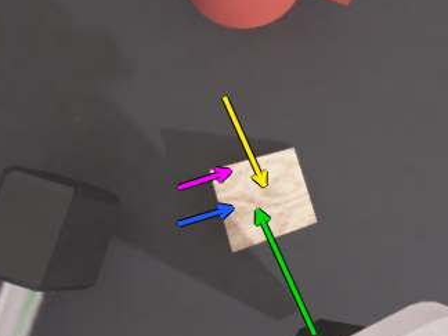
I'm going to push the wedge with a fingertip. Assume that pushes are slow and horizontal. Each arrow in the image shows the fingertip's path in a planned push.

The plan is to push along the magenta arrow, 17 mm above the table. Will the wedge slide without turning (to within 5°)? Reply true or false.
false

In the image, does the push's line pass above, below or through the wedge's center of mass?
Above it

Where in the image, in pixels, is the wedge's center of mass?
[254, 200]

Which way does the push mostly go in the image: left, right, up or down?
right

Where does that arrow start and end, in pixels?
From [179, 187] to [228, 171]
